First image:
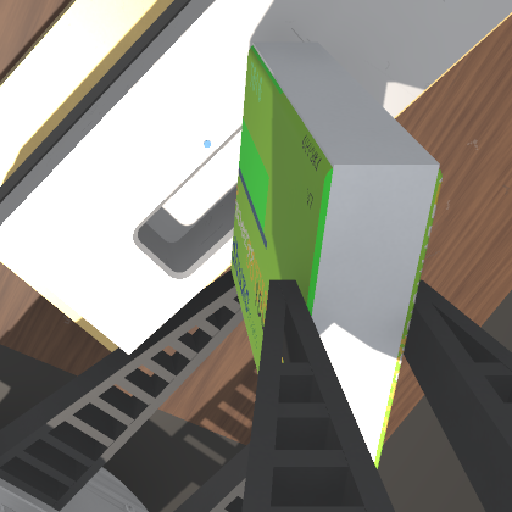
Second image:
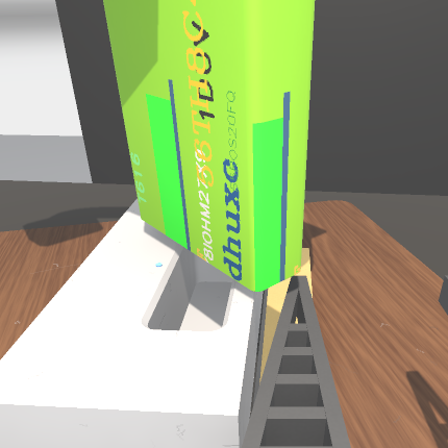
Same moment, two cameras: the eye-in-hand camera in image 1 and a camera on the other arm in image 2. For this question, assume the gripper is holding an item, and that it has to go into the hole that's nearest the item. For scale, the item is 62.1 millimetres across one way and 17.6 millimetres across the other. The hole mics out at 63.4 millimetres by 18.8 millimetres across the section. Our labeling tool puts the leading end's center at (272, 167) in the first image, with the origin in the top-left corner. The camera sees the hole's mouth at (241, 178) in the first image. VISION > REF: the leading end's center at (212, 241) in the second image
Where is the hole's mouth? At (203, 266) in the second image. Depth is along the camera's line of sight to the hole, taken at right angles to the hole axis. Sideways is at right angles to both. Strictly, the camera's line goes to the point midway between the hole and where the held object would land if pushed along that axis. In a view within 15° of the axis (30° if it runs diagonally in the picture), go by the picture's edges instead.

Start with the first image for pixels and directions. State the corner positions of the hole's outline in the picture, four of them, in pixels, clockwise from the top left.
(132, 236), (312, 64), (357, 116), (179, 279)

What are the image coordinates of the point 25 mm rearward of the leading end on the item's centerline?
(290, 205)

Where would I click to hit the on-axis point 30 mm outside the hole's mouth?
(264, 219)

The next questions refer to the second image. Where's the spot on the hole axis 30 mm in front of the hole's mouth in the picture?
(195, 165)

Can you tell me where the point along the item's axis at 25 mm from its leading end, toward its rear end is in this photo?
(206, 161)

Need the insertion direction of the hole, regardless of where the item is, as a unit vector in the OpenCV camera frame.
[0.02, 0.85, 0.53]

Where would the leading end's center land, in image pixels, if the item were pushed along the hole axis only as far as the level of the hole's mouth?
(213, 254)

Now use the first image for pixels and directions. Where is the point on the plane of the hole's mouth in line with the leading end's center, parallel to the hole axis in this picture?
(268, 162)

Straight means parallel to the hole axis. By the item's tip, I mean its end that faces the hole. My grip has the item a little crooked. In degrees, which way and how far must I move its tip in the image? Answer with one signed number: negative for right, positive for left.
3°

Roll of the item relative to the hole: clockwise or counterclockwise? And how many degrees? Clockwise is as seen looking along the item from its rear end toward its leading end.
44° counterclockwise

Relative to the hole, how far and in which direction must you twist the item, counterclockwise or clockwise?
Twist it 44° clockwise.

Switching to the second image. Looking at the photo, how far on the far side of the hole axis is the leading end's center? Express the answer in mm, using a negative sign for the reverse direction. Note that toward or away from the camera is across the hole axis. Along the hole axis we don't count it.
+7.5

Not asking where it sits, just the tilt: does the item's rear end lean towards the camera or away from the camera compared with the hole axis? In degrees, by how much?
3° towards

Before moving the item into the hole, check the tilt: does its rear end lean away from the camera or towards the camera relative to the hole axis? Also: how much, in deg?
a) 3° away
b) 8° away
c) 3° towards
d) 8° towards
c
